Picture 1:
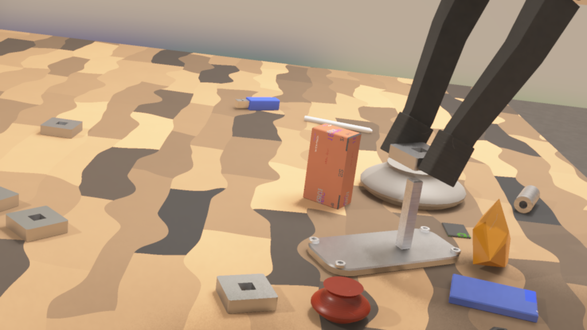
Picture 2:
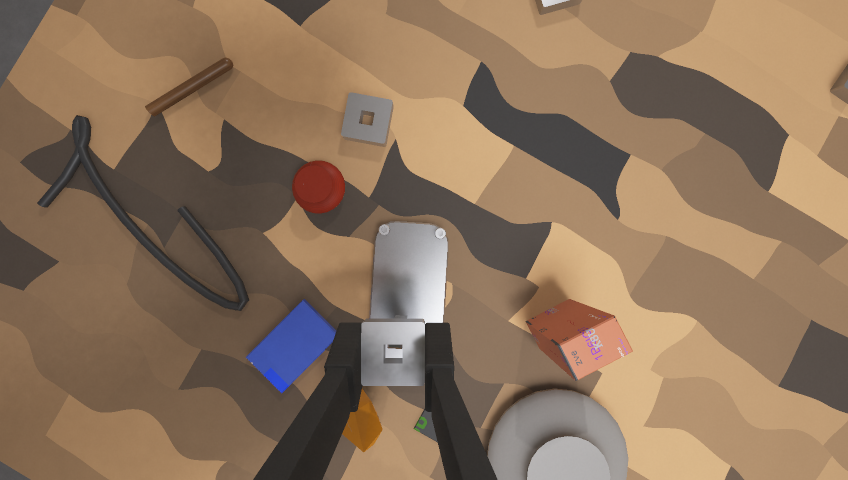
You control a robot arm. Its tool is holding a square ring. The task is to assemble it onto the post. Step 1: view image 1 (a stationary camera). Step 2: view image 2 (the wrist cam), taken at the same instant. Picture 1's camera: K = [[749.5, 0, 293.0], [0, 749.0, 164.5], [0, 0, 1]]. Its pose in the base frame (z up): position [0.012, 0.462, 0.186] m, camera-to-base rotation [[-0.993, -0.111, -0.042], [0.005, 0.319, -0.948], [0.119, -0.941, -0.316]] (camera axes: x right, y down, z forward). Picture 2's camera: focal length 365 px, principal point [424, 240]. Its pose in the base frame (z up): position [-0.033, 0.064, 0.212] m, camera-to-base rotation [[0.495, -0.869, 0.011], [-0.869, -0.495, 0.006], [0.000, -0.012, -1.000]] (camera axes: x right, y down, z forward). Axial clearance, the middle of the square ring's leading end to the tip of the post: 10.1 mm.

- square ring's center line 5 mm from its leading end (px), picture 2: [393, 352]
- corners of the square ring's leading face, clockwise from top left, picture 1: [387, 156], [421, 154], [448, 168], [414, 171]
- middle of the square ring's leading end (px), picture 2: [394, 348]
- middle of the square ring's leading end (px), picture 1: [417, 162]
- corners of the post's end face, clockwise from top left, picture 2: [389, 335], [401, 336], [400, 347], [388, 347]
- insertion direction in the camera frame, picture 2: [0.00, 0.01, 1.00]

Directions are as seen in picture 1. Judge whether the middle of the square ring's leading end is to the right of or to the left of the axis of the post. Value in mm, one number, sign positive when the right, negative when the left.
-0.2
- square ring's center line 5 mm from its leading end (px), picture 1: [419, 154]
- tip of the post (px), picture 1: [415, 179]
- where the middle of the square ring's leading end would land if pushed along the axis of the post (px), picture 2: [396, 342]
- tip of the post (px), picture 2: [395, 341]
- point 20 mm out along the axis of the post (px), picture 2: [390, 355]

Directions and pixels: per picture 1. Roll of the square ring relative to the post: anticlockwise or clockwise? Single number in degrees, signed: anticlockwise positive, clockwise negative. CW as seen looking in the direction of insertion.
4

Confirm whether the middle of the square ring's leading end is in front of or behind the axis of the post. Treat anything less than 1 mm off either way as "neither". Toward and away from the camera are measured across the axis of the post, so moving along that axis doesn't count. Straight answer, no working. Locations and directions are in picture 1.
neither
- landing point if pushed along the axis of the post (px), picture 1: [414, 178]
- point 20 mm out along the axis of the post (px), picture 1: [421, 146]
